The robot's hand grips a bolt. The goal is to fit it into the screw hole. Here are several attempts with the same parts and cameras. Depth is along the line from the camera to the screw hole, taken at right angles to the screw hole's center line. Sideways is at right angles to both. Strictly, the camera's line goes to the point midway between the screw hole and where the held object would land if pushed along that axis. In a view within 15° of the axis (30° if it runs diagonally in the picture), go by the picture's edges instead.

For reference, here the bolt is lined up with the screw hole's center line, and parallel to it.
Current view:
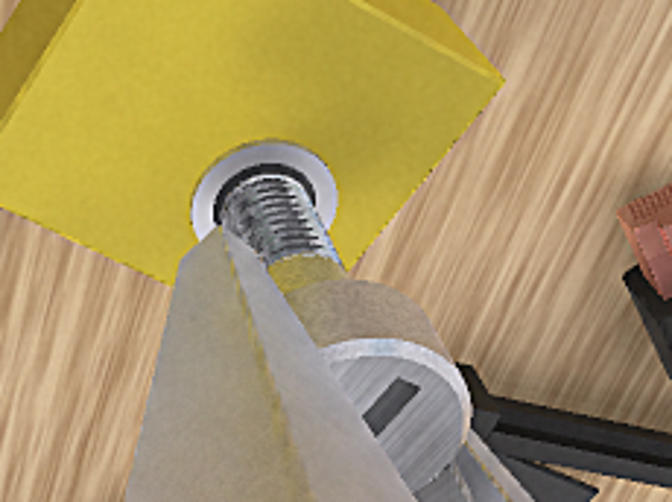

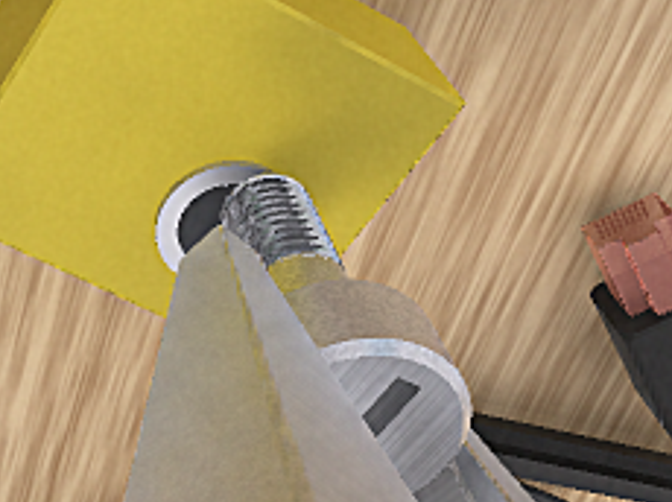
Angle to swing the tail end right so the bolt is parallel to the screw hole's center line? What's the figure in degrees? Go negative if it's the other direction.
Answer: 0

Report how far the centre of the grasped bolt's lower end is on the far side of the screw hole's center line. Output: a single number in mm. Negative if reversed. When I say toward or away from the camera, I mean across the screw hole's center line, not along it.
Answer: -1

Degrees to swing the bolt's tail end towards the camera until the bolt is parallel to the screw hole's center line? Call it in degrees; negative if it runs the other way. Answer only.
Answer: 0

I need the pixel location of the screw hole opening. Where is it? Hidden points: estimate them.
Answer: [228, 228]

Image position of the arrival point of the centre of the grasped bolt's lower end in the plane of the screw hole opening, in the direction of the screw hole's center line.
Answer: [264, 207]

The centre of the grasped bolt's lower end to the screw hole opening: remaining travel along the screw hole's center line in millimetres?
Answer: 1 mm

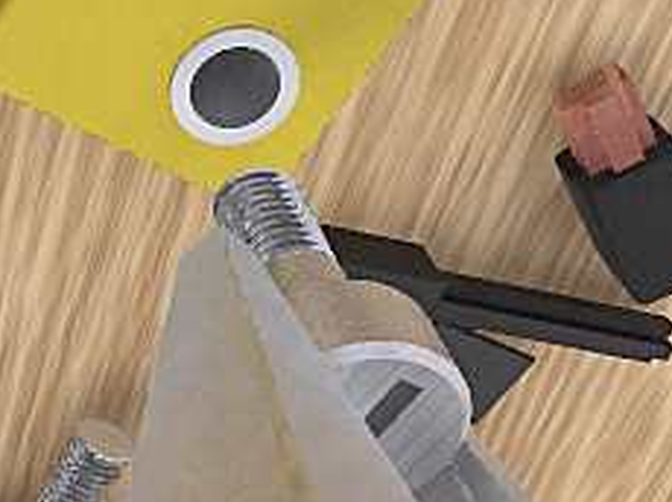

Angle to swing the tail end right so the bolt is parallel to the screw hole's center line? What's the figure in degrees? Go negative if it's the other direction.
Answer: 0

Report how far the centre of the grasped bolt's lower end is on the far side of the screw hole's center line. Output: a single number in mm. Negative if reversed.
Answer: 1

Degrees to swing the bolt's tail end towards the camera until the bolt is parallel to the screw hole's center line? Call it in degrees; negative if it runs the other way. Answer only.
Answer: 0

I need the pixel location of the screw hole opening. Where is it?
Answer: [235, 88]

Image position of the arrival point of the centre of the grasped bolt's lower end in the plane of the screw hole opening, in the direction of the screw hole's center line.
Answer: [212, 107]

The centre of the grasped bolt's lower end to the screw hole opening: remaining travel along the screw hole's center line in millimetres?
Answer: 27 mm

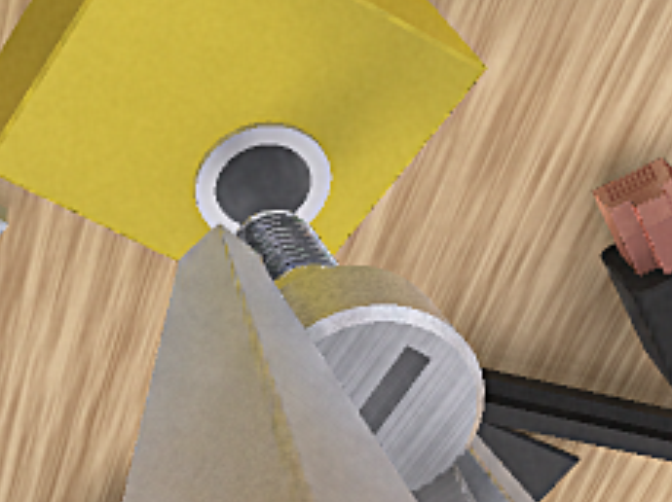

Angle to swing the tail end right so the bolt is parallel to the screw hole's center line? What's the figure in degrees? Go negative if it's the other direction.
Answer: -4

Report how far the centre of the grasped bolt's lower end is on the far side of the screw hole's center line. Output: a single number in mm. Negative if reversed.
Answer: 1

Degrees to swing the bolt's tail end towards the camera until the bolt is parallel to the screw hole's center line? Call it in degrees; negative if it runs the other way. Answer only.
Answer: -10

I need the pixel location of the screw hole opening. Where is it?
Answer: [263, 186]

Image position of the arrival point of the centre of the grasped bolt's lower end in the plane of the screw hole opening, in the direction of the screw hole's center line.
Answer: [251, 197]

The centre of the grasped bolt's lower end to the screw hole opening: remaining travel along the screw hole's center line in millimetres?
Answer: 14 mm

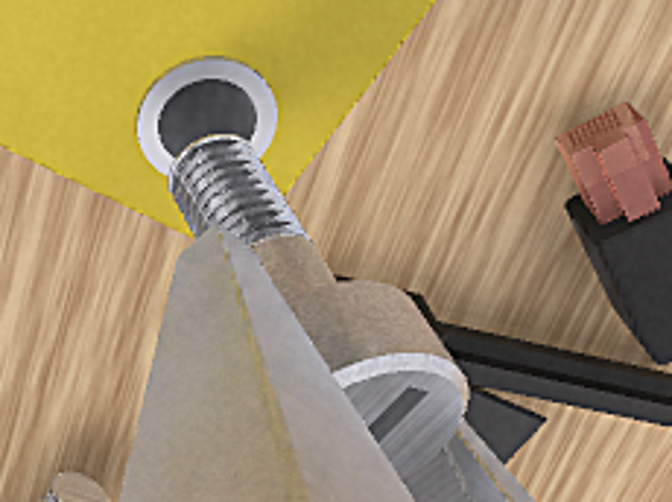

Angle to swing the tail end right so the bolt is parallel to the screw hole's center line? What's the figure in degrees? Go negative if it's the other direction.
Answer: -7

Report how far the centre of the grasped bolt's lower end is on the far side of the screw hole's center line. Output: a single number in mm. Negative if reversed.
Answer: -1

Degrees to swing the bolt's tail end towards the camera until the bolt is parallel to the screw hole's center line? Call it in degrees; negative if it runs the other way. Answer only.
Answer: 14

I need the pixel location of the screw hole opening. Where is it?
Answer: [207, 123]

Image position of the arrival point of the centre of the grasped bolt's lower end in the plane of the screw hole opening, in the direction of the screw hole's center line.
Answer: [193, 122]

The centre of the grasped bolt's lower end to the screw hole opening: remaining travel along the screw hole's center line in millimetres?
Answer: 13 mm

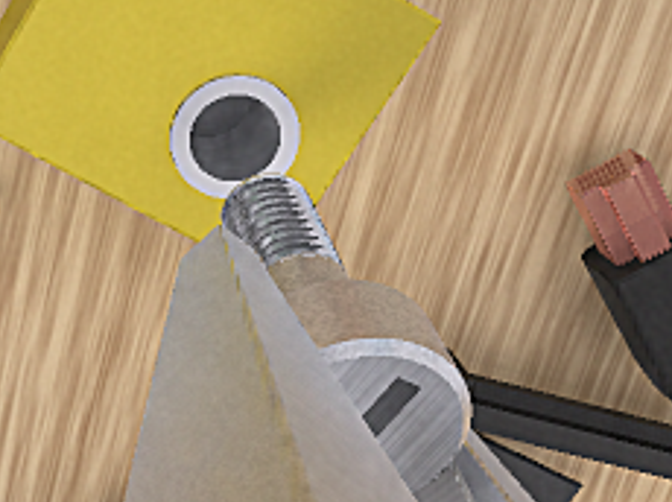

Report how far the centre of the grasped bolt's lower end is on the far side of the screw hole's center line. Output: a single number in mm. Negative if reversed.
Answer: 2

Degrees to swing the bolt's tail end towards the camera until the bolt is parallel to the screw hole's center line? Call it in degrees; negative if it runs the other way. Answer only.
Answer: 10

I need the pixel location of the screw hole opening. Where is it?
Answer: [235, 138]

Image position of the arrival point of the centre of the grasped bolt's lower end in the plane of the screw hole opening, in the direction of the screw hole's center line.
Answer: [231, 154]

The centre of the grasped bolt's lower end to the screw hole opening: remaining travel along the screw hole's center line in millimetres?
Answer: 25 mm

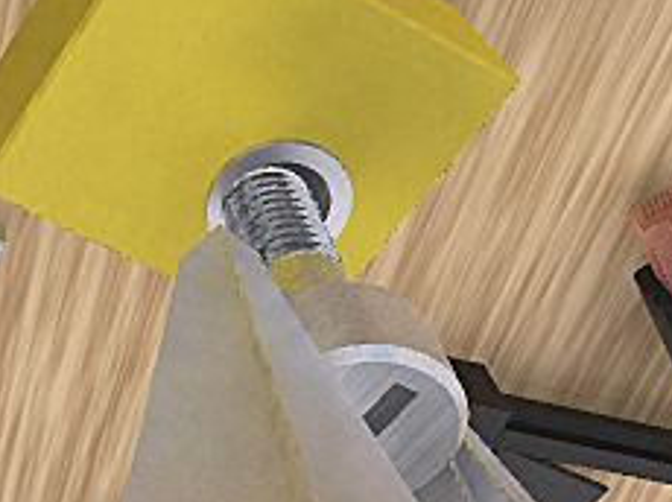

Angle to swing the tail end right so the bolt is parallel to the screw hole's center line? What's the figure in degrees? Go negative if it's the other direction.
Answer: 1

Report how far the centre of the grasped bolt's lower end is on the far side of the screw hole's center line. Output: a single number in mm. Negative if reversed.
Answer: -2

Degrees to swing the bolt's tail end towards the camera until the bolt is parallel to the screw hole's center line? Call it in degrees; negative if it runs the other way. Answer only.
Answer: 2

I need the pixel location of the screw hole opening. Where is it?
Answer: [279, 207]

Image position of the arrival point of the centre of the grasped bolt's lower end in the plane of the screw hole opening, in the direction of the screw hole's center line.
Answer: [262, 197]

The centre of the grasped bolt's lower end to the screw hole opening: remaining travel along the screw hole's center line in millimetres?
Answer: 2 mm

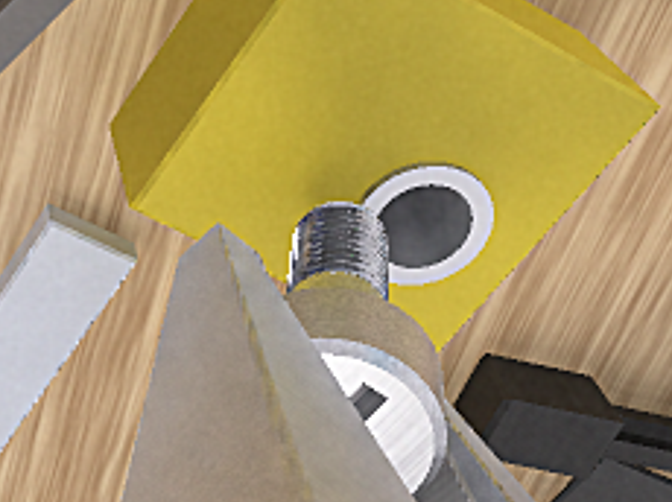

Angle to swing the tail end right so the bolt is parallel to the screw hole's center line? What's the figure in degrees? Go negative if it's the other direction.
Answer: 12

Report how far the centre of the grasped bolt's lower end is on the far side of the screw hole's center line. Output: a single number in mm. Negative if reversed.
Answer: -9

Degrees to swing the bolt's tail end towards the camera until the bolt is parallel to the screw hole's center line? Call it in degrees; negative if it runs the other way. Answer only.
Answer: -12

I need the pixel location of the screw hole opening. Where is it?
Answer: [422, 227]

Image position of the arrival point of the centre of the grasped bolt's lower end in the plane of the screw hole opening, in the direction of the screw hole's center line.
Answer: [327, 213]

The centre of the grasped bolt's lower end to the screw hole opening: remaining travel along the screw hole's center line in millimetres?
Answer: 7 mm
